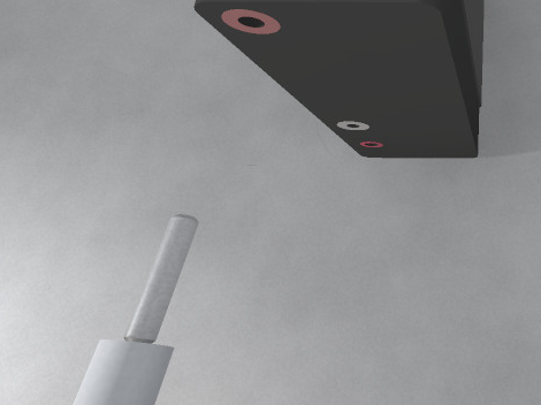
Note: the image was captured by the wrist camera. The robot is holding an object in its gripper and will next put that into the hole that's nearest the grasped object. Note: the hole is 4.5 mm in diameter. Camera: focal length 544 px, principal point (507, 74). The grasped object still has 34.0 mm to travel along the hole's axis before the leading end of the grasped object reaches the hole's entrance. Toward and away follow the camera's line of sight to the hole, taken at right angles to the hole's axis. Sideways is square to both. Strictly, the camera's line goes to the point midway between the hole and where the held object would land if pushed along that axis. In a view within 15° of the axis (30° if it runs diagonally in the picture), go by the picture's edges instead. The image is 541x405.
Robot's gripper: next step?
Swing the object's tail end 8° right and 8° to the far side, pivoting on its tip. Shift the object 3.6 mm right and 2.5 mm to the near side. Then push it straight in.
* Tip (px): (186, 217)
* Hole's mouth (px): (251, 22)
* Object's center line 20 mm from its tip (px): (131, 360)
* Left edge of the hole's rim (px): (237, 19)
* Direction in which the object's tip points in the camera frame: [0.07, -0.85, 0.52]
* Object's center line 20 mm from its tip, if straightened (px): (155, 359)
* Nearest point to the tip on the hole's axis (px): (212, 216)
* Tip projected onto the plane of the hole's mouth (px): (228, 23)
